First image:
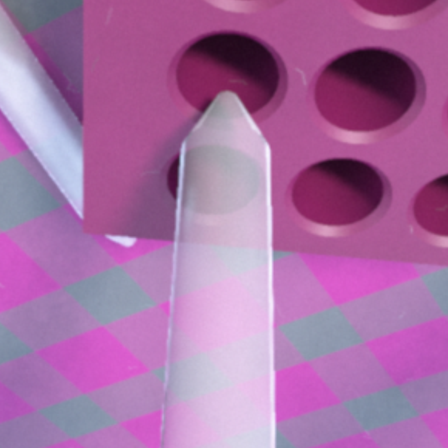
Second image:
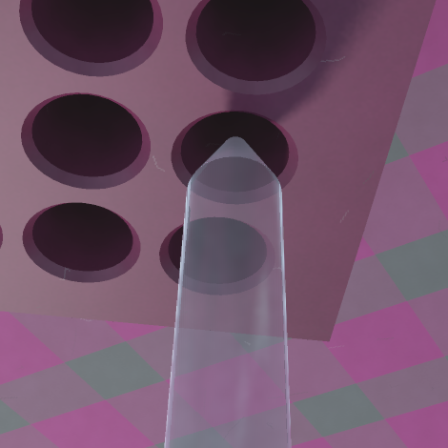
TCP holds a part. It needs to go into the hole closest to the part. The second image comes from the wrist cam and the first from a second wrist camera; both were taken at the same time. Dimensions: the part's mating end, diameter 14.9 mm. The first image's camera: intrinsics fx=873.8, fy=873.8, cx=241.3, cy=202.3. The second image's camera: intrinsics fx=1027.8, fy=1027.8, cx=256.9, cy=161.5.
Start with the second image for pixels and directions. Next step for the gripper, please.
Tilt the part's tail end 7 degrees away from the camera, pivoting on its leading end. Shift the part 3.3 mm away from the camera. Then slide it straight in.
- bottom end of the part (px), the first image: (227, 99)
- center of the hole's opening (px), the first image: (227, 82)
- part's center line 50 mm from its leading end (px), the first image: (220, 341)
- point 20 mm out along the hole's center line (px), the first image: (225, 155)
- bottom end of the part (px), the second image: (235, 145)
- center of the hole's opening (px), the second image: (234, 159)
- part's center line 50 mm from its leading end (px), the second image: (229, 373)
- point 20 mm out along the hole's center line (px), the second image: (232, 246)
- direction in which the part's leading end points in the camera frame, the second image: [0.00, -0.59, 0.81]
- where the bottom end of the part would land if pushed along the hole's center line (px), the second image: (235, 144)
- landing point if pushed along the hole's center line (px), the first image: (227, 97)

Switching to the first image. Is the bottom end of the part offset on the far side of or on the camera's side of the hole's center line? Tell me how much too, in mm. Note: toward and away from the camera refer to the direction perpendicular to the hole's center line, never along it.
far side, 3.3 mm
